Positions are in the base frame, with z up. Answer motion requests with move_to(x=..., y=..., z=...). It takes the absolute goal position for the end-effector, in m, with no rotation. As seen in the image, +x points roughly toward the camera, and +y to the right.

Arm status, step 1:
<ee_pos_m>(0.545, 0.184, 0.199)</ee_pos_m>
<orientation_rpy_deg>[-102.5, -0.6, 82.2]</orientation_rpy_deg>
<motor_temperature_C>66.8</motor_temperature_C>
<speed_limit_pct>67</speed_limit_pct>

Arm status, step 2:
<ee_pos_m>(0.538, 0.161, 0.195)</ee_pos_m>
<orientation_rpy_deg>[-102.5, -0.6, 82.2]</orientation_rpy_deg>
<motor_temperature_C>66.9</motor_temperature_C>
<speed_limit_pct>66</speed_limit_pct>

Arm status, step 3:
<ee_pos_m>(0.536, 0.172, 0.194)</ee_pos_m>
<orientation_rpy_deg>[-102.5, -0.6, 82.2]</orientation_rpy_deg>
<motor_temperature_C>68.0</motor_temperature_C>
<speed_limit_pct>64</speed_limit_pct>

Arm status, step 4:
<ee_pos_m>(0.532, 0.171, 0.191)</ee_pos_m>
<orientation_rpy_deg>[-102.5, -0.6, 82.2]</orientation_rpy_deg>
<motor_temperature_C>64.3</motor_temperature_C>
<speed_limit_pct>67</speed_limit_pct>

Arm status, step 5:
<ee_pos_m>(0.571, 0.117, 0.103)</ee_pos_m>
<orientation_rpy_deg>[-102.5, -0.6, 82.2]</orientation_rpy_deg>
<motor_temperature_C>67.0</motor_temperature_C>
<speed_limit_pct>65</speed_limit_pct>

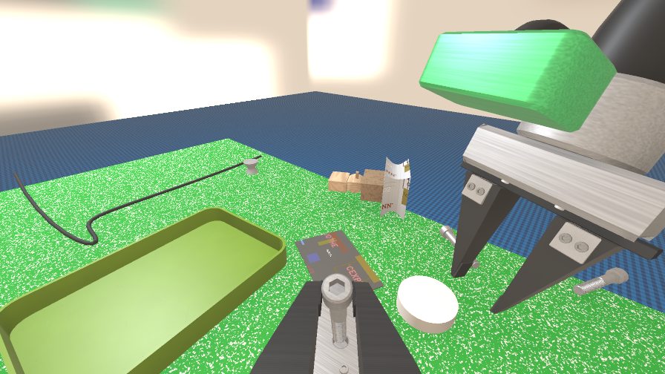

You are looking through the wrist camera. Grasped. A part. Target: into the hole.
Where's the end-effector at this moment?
(0.571, 0.117, 0.103)
